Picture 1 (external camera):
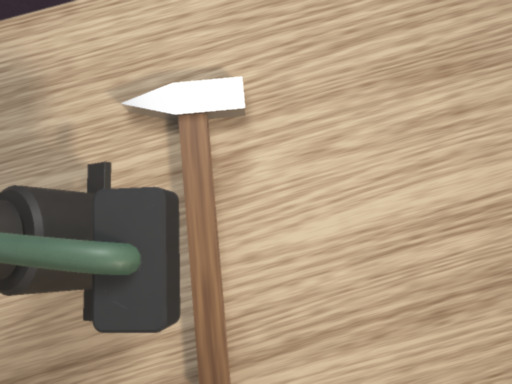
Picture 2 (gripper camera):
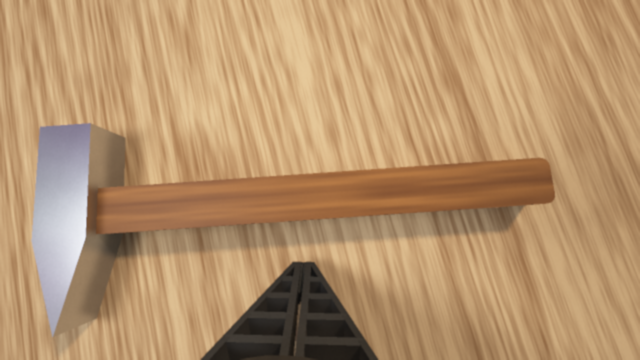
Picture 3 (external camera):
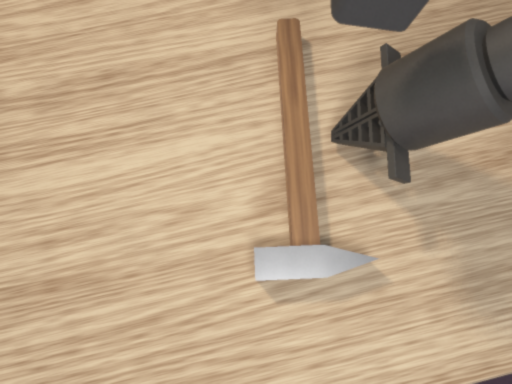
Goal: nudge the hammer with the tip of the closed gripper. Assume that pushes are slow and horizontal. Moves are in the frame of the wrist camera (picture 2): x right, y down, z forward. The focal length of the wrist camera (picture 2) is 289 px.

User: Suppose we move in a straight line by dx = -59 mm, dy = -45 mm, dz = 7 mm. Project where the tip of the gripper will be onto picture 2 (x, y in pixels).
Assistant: [191, 176]

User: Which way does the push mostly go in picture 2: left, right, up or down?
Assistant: left

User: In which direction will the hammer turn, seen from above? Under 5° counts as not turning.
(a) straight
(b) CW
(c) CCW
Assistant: c

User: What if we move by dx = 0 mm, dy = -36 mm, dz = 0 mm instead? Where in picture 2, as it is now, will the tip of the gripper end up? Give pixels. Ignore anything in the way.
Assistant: [303, 193]

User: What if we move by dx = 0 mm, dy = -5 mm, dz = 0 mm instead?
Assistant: [303, 257]
